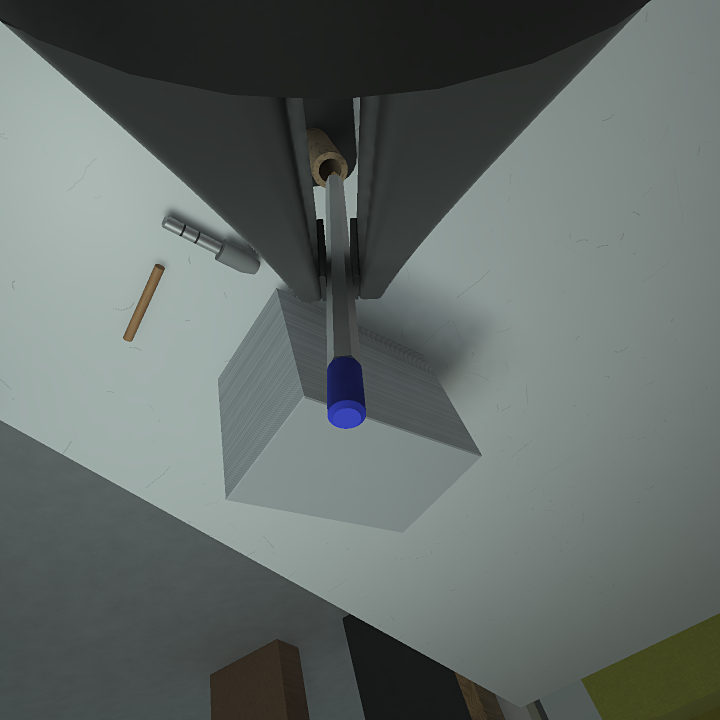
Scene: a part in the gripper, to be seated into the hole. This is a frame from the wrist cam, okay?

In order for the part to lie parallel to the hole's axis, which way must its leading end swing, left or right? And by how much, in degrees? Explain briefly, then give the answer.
Leading end at (333, 171)
50 mm back along its center line: (336, 215)
If it were straight, that would be at (365, 220)
The difference has a component of 28.6 px left
At about 2.87 px/mm, that's 28.6 / 2.87 = 10.0 mm
Its tail end leans asin(10.0 / 50) = 12° that way, so its leading end points right
Final answer: 12 degrees left
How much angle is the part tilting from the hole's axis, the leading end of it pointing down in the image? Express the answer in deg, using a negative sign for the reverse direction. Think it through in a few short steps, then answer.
Leading end at (333, 171)
50 mm back along its center line: (336, 215)
If it were straight, that would be at (365, 220)
The difference has a component of 6.1 px up in the image
At about 2.8 px/mm, that's 6.1 / 2.8 = 2.2 mm
Its tail end leans asin(2.2 / 50) = 3° that way, so its leading end points down in the image
Final answer: 3
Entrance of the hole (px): (330, 170)
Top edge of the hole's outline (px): (329, 158)
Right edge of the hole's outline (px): (341, 169)
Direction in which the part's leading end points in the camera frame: [-0.06, -0.60, 0.80]
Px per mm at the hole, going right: 2.3
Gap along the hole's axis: 3.0 mm
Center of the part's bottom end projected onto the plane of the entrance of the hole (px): (332, 169)
